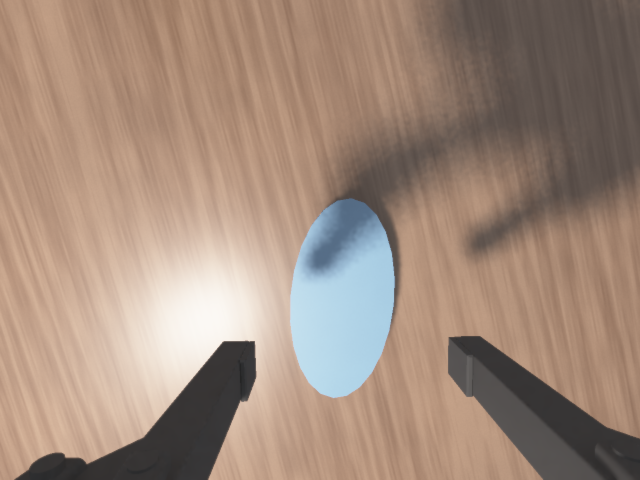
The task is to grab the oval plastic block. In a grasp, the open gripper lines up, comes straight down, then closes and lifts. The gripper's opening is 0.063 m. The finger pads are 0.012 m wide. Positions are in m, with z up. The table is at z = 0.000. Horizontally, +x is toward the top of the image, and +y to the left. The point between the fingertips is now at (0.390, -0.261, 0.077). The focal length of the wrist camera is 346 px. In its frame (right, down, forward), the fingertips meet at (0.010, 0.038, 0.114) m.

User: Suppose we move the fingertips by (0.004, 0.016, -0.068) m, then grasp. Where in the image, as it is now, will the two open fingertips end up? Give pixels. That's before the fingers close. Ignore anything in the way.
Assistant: (248, 295) and (368, 293)

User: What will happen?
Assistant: A finger hits the oval plastic block on the way in.

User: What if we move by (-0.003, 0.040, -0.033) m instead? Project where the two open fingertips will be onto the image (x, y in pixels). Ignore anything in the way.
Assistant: (175, 331) and (323, 328)

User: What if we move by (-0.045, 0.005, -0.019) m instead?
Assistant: (254, 448) and (414, 445)

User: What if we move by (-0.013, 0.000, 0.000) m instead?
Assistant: (256, 396) and (446, 392)

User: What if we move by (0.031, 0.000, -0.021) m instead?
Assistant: (264, 256) and (429, 252)

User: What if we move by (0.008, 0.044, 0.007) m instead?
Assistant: (107, 343) and (314, 339)

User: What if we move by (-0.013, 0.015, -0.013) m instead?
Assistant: (223, 376) and (393, 373)

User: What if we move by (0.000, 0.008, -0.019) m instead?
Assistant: (244, 337) and (408, 334)
